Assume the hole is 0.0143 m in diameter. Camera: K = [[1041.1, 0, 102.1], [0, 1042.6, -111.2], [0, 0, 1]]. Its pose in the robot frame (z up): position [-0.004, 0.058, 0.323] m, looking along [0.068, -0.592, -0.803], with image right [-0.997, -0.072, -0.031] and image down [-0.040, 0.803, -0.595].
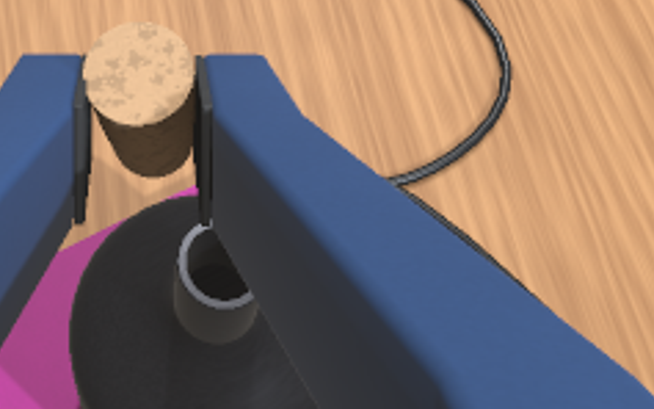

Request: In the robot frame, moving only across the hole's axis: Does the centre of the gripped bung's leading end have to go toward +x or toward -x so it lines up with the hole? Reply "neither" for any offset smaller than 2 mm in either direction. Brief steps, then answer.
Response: Move to the right ≈ 13.8 mm, along [-1.00, 0.09, 0.00]
Move further from the camera ≈ 1.4 mm, along [-0.09, -1.00, 0.00]
x: 13.8 × -1.0 + 1.4 × -0.09 = -13.9 mm
Answer: -x
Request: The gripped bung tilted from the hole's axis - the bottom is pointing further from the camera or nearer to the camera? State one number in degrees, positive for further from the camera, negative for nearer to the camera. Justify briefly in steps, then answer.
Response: If it were straight, the gripped bung would be seen about 23° from end-on
It's seen about 20° from end-on
Its back end leans 23 - 20 = 3° nearer to the camera, so its bottom points further from the camera
Answer: 3
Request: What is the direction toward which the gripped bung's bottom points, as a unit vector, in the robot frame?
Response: [-0.09, -0.06, -0.99]
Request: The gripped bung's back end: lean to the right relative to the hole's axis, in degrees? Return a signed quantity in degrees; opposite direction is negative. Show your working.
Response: Bottom at (153, 138)
20 mm back along its center line: (141, 85)
If it were straight, that would be at (154, 78)
The difference has a component of 12.1 px to the left
At about 7.46 px/mm, that's 12.1 / 7.46 = 1.6 mm
Its back end leans asin(1.6 / 20) = 5° that way, so its bottom points to the right
Answer: -5
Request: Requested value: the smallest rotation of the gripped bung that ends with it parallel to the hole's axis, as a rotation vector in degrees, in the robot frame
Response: [3, -5, 0]
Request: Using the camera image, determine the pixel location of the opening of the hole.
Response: (222, 262)
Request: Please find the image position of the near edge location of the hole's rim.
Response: (219, 300)
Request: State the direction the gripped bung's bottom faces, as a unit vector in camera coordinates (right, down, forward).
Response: [0.12, 0.55, 0.83]
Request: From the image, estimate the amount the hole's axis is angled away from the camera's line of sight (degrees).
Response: 17°
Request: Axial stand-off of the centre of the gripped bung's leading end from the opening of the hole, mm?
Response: 58.4 mm
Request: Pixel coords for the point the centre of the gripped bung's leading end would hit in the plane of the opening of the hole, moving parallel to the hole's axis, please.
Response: (150, 259)
